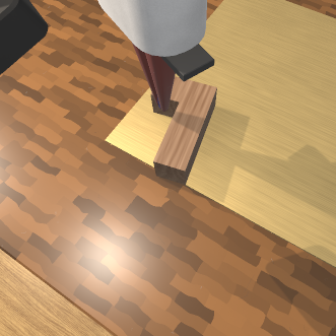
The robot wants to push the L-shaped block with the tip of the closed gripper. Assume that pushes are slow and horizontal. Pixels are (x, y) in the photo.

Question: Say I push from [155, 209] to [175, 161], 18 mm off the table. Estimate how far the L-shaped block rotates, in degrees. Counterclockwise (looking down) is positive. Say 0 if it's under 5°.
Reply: 0
